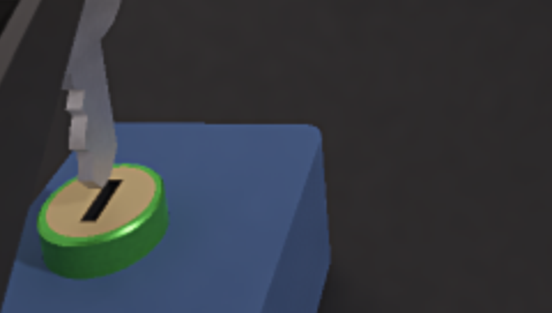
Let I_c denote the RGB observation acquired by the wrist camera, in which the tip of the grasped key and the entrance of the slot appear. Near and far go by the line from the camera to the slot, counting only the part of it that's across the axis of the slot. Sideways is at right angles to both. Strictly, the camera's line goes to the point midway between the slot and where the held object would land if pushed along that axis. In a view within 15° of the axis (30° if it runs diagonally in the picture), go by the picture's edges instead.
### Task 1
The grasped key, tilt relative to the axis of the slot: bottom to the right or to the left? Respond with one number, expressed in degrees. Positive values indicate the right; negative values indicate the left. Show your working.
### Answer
Bottom at [99, 182]
20 mm back along its center line: [79, 62]
If it were straight, that would be at [79, 61]
The difference has a component of 0.3 px to the left
At about 8.21 px/mm, that's 0.3 / 8.21 = 0.0 mm
Its rear end leans asin(0.0 / 20) = 0° that way
Final answer: 0

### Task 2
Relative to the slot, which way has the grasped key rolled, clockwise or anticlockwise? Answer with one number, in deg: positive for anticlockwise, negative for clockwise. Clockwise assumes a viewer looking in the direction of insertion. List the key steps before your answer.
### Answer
Across its bottom, its midline runs from [92, 182] to [106, 182]
Matched to the slot, that would run from [92, 182] to [106, 182]
So it's rolled about 0°
Final answer: 0
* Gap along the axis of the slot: 3.2 mm
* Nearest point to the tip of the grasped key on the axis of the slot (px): [98, 182]
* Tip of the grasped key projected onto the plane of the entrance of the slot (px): [102, 200]
